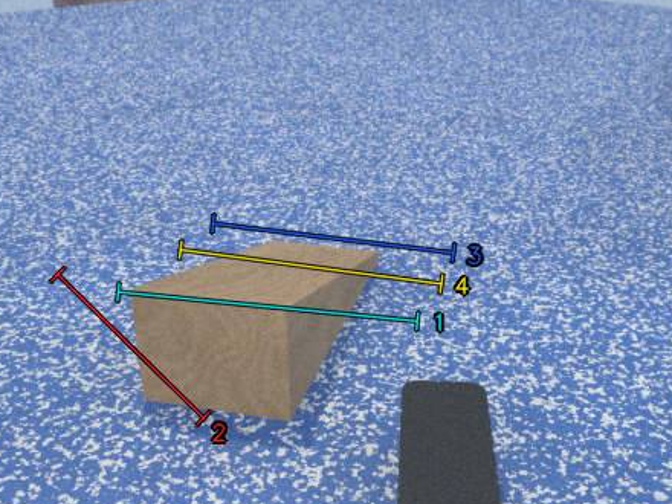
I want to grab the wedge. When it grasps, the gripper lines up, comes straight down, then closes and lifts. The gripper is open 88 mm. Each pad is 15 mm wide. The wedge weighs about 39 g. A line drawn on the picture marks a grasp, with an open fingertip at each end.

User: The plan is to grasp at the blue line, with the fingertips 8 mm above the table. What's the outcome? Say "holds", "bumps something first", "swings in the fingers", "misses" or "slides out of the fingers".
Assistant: misses
